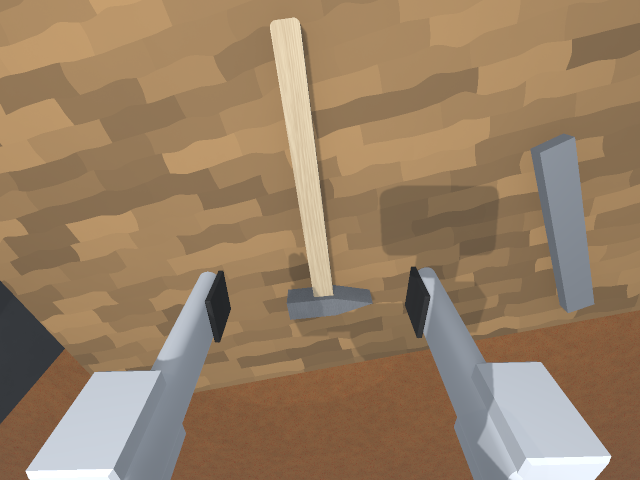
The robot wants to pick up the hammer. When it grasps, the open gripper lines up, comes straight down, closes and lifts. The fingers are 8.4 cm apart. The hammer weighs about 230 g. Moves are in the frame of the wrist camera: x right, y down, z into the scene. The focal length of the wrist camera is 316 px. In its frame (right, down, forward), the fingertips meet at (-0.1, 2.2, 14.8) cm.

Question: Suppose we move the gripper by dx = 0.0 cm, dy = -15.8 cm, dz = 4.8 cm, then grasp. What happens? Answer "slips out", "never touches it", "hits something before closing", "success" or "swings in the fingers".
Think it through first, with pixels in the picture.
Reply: Open fingertips: (250, 21) and (386, 19)
Their height above the table: 0.6 cm
Way in: clear.
The fingers overlap it by 1.0 cm from their tips.
Width at the pads: 1.7 cm
Once gripped, the pads press on it head-on.
Weight: about 230 g
Center of mass: (320, 286), 20.0 cm horizontally from the middle of where it's gripped
That's more twist than the pads can resist.
Answer: swings in the fingers
